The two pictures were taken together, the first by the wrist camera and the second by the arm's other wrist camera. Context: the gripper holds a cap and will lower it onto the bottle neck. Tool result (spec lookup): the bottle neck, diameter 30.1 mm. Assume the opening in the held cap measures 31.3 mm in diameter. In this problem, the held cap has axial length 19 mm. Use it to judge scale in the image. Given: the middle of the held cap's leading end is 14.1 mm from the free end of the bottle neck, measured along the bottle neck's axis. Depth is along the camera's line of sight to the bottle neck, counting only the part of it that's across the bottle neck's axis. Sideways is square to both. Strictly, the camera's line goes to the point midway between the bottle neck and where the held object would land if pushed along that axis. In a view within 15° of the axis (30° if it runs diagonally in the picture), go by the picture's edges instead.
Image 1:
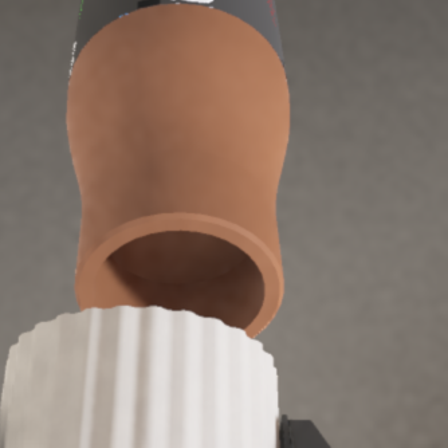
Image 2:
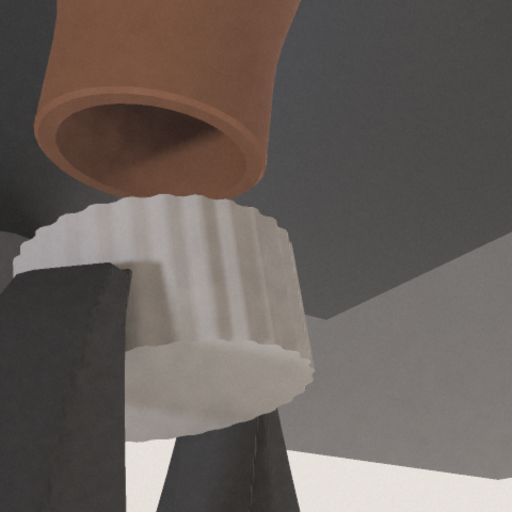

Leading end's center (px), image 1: (141, 372)
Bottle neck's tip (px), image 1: (178, 293)
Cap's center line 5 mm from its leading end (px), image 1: (139, 409)
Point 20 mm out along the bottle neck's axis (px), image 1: (179, 410)
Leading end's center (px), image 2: (160, 265)
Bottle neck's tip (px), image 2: (153, 156)
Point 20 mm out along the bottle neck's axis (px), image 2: (132, 293)
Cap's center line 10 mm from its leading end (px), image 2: (167, 333)
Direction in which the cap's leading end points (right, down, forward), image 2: [-0.23, -0.88, 0.42]
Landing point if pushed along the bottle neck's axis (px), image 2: (173, 174)
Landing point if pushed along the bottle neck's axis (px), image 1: (143, 293)
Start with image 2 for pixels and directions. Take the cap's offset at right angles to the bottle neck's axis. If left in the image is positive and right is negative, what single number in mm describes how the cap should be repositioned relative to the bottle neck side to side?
+2.9 mm
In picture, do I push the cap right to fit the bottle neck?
No
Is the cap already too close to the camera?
No
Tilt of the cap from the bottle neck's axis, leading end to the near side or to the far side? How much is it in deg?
6° to the far side
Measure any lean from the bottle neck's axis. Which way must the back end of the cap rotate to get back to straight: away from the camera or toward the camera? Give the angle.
Away from the camera, 6°
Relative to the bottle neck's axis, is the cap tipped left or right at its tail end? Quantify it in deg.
12° right
